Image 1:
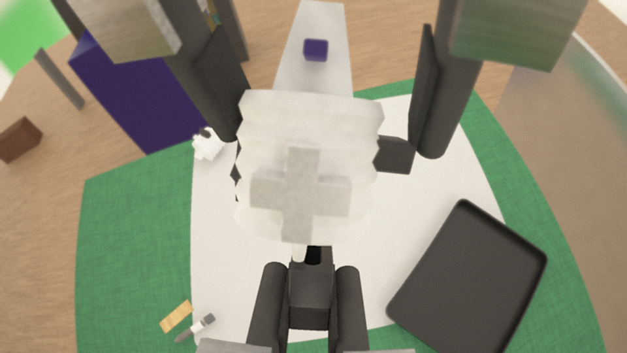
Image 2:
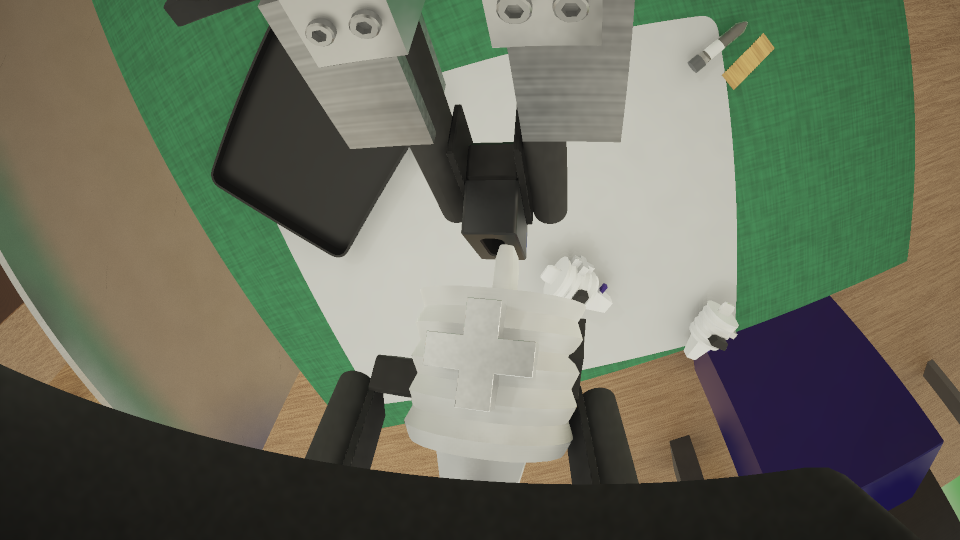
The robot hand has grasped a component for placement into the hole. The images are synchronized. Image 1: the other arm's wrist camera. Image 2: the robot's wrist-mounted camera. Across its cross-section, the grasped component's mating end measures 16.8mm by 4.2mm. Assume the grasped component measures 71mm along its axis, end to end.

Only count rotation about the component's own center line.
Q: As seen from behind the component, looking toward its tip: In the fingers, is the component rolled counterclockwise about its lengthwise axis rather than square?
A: yes

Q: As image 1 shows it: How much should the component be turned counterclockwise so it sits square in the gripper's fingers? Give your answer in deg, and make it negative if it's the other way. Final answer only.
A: -10

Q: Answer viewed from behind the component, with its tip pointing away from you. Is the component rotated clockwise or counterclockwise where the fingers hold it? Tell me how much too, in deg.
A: counterclockwise, 10 degrees

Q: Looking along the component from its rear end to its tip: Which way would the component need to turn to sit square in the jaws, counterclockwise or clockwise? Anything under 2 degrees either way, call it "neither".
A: clockwise
